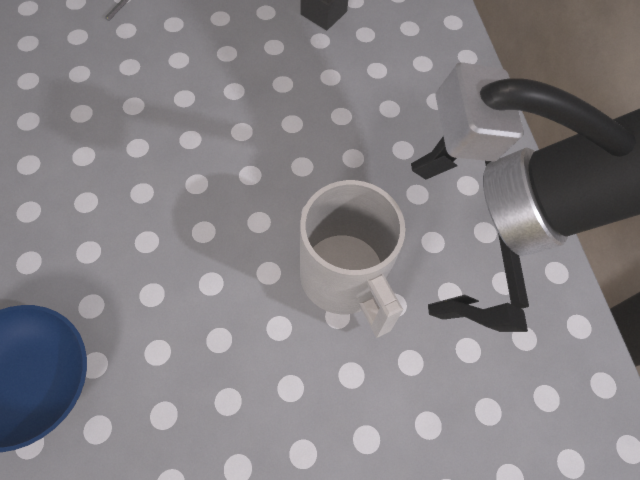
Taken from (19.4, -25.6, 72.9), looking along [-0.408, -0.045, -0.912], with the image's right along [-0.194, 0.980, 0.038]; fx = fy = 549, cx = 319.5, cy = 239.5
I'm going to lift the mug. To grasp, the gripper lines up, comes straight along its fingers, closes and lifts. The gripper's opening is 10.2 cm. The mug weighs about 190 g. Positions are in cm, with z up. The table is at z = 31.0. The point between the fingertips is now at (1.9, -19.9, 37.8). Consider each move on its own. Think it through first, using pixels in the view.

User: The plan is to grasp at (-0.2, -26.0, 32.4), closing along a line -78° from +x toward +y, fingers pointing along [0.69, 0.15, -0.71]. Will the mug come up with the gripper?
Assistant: Open fingertips: (279, 227) and (404, 227)
Their height above the table: 1.4 cm
Way in: clear.
The fingers overlap it by 1.0 cm from their tips.
They only catch its edge, so the first finger pushes it aside.
Answer: No

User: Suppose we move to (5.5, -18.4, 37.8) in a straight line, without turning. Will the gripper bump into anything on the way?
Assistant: Path of the gripper's tip: (426, 237) to (442, 288)
Height above the table: 6.8 cm to 6.8 cm
Nothing is in the way.
Answer: No

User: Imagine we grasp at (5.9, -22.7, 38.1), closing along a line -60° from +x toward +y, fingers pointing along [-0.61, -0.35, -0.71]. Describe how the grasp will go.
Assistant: Open fingertips: (308, 301) and (448, 257)
Their height above the table: 7.1 cm
Way in: clear.
The fingers overlap it by 1.7 cm from their tips.
Width at the pads: 1.2 cm
Once gripped, the pads press on it head-on.
Weight: about 190 g
Center of mass: (350, 261)
The pads can hold that.
Answer: It's held firmly, and lifts cleanly.

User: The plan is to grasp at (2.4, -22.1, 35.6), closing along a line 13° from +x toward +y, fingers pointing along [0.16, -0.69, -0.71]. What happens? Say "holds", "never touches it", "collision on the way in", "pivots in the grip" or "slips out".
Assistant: Open fingertips: (385, 190) and (397, 316)
Their height above the table: 4.6 cm
Way in: a finger hits the mug at (398, 317).
Answer: collision on the way in

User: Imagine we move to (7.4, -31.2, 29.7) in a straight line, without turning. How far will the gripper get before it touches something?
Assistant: Path of the gripper's tip: (426, 237) to (260, 311)
Height above the table: 6.8 cm to -1.3 cm
After 2.2 cm, a finger hits the mug at (397, 316).
Answer: About 2.2 cm

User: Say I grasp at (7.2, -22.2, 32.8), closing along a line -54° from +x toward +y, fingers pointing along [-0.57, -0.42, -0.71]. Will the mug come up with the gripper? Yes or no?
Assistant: Open fingertips: (314, 348) and (433, 294)
Their height above the table: 1.8 cm
Way in: clear.
The fingers overlap it by 2.6 cm from their tips.
Width at the pads: 1.1 cm
Once gripped, the pads press on it head-on.
Weight: about 190 g
Center of mass: (350, 261)
The pads can hold that.
Answer: Yes
